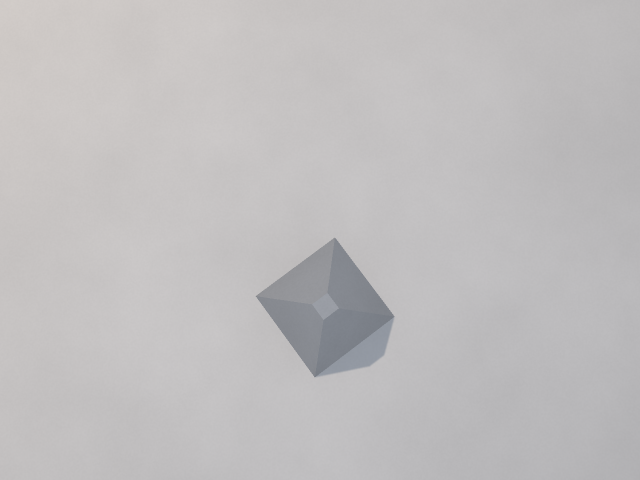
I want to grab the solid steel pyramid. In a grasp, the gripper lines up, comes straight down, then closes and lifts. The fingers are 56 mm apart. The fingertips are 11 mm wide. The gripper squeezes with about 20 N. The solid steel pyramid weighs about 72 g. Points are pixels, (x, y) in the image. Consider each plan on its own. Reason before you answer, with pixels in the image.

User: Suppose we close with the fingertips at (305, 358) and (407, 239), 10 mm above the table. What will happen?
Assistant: Way in: clear.
The fingers overlap it by 6 mm from their tips.
They meet a corner or a slope.
That's too steep for friction to hold.
Answer: It slips out of the fingers as they lift.

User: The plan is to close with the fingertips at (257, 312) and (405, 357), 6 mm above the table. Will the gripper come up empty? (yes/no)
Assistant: Way in: clear.
The fingers overlap it by 10 mm from their tips.
They meet a corner or a slope.
That's too steep for friction to hold.
Answer: yes
